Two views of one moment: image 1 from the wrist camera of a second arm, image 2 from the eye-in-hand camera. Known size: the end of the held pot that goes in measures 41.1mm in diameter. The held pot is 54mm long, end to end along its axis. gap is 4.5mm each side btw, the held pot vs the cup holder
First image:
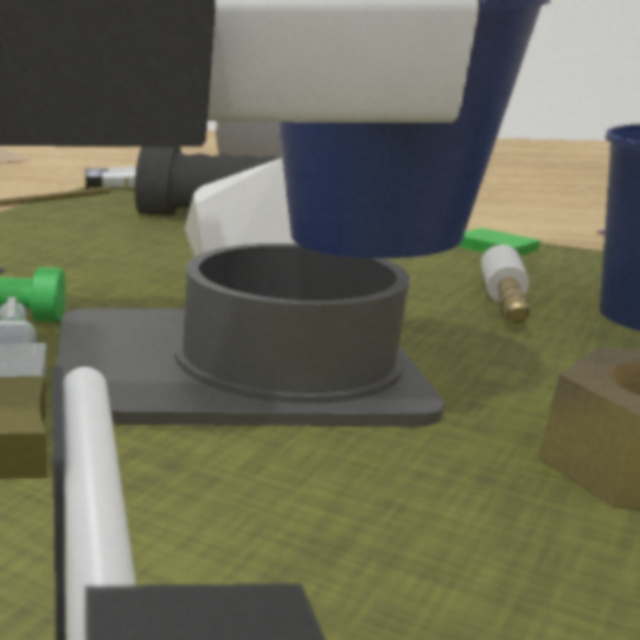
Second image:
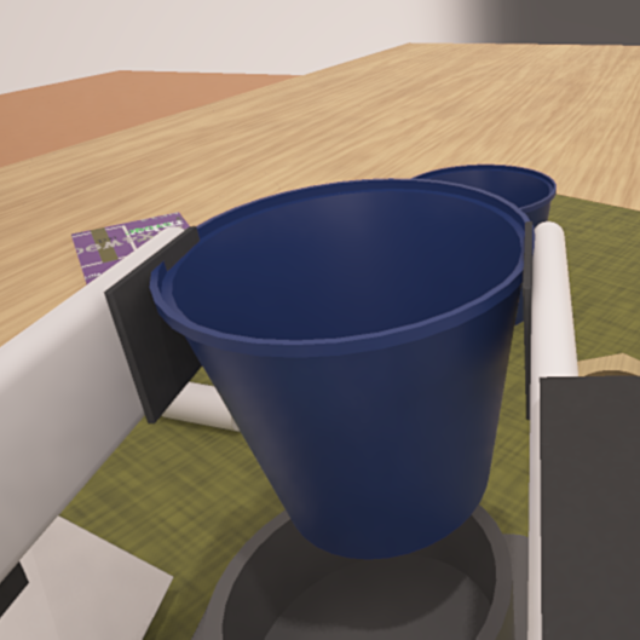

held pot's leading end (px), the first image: (374, 236)
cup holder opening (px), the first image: (295, 270)
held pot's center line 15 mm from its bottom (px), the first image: (380, 175)
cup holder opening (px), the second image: (364, 582)
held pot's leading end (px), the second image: (391, 475)
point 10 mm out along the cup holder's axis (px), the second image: (357, 544)
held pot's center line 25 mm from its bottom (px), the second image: (375, 378)
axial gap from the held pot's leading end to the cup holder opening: 10 mm
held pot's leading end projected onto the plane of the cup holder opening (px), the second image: (396, 509)
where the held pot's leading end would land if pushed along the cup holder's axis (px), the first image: (369, 273)

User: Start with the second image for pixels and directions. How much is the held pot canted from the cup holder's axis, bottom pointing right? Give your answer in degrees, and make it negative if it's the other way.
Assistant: 1

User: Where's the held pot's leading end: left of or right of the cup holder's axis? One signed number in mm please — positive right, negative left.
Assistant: 8

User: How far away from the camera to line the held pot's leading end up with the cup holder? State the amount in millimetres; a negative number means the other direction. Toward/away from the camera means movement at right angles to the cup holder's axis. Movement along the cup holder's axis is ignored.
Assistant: -16

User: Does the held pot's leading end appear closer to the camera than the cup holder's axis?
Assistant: no

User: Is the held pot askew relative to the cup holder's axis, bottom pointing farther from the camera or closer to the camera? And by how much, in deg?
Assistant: 2° farther

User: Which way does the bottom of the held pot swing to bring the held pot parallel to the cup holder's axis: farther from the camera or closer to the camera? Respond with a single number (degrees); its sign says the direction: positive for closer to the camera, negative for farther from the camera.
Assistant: 2
